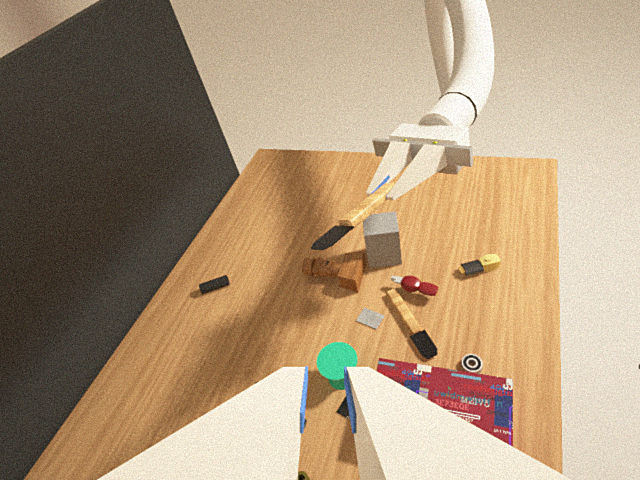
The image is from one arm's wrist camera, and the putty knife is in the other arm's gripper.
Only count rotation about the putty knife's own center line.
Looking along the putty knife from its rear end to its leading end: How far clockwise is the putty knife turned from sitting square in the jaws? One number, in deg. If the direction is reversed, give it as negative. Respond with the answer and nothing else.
+10.9

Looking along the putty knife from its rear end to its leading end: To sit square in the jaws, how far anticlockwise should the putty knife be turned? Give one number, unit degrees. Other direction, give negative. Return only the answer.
+10.9

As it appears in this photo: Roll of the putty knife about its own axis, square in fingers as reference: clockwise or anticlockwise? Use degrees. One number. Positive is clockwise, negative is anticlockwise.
-10.9
